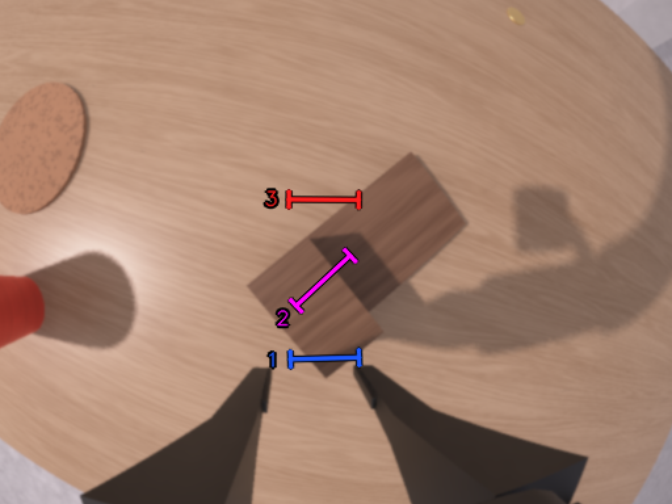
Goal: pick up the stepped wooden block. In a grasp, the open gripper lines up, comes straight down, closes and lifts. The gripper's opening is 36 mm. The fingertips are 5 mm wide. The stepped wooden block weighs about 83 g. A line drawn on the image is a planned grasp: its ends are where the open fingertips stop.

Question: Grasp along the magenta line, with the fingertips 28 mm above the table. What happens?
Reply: A finger hits the stepped wooden block on the way in.
